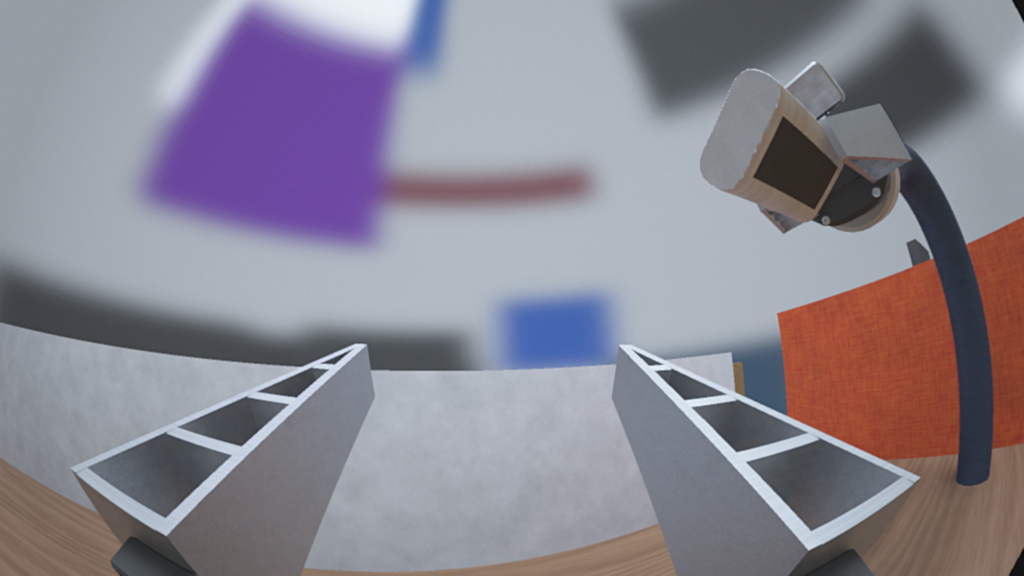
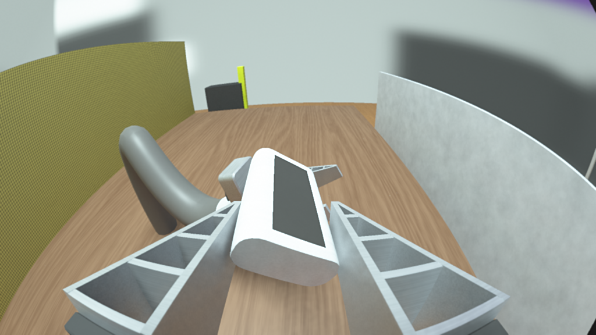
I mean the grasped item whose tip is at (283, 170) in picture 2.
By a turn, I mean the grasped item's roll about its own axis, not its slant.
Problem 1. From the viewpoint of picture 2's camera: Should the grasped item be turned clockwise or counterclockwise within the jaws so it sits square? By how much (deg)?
Counterclockwise, 30 degrees

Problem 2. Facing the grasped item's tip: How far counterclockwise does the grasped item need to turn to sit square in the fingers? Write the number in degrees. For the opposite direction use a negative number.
-30

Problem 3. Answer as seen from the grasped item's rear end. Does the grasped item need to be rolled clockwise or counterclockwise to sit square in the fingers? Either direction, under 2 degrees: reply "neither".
Counterclockwise
